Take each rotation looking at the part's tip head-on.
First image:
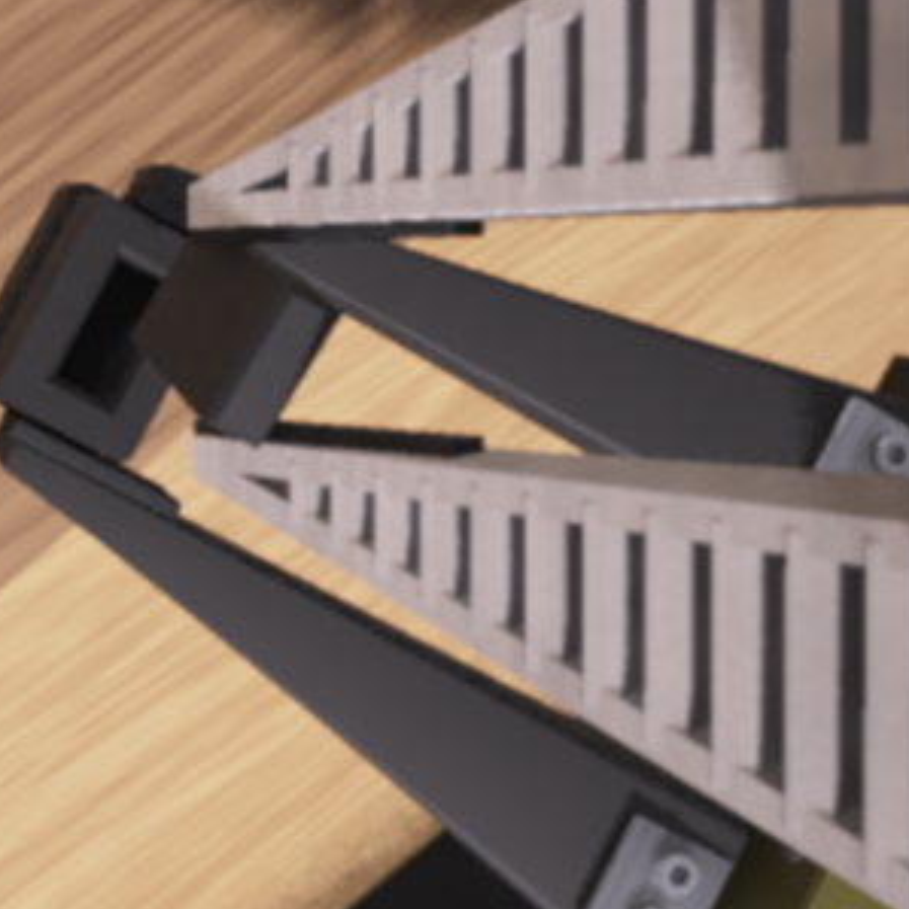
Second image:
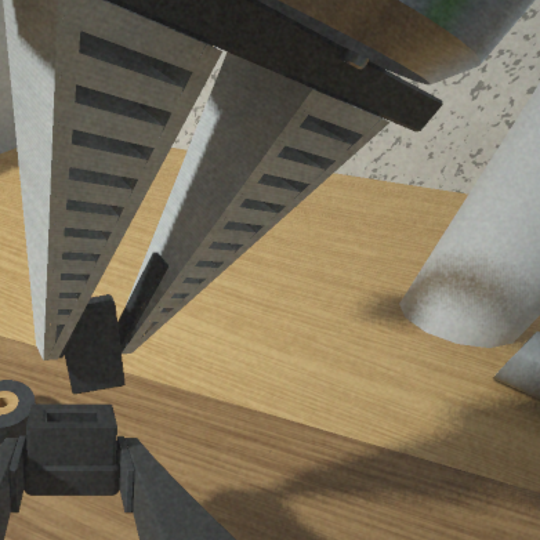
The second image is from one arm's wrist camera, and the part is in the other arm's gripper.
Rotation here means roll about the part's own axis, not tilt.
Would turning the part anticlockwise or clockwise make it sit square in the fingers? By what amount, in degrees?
27° clockwise
